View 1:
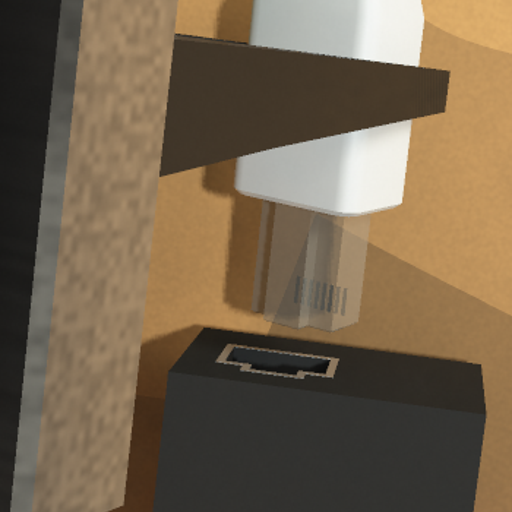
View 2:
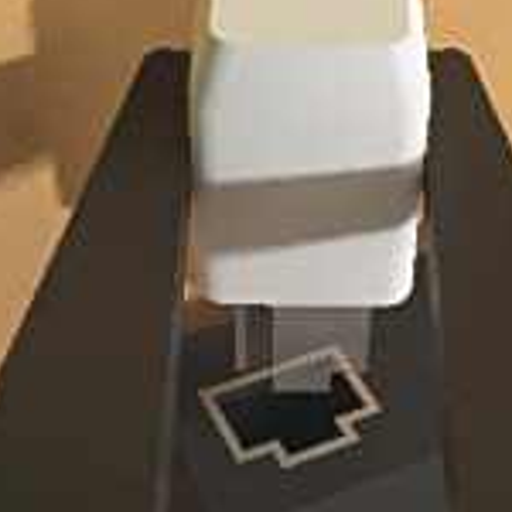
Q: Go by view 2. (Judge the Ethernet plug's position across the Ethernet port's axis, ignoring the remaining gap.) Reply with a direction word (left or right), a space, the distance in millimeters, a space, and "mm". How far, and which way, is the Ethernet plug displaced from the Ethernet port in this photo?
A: right 1.2 mm

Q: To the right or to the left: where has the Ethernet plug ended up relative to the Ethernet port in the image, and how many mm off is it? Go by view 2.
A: To the right, 1.2 mm

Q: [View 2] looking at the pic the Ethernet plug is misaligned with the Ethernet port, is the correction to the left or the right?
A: to the left

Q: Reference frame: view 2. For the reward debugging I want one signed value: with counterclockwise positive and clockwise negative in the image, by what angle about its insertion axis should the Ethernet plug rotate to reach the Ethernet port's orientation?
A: 26°

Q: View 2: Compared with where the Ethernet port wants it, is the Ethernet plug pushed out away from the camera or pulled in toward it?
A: Pushed out

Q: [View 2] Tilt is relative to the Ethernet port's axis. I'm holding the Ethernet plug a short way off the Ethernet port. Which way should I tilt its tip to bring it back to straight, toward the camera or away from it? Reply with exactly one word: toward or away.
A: toward
